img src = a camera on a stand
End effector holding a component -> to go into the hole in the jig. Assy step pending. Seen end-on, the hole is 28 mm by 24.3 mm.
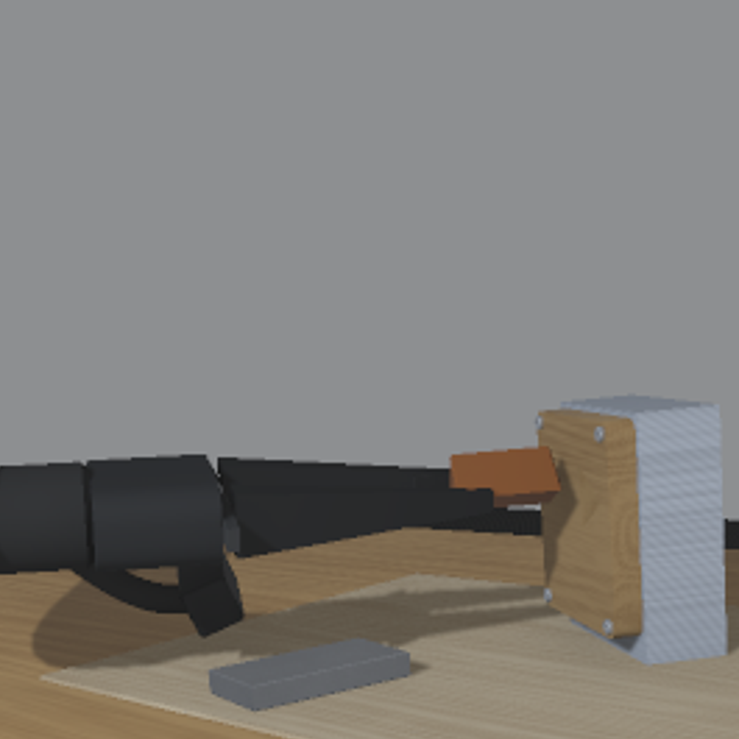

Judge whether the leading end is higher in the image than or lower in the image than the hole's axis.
higher
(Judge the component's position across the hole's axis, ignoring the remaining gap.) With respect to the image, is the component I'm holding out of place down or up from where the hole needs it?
up
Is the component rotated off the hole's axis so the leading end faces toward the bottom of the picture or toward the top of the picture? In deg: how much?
1 deg down
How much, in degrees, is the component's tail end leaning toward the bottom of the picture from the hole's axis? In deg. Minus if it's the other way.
-1
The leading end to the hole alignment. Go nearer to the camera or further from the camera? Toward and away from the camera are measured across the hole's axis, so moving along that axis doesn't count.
nearer
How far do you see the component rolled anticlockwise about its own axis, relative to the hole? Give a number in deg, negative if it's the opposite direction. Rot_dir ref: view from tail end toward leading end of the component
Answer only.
-10
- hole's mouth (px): [587, 499]
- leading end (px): [554, 479]
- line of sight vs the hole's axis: 70 deg
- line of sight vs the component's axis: 77 deg
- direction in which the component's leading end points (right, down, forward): [1.00, -0.09, 0.01]
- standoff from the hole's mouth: 8.9 mm
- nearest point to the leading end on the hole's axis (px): [567, 501]
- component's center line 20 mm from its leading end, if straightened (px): [511, 484]
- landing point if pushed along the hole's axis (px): [573, 477]
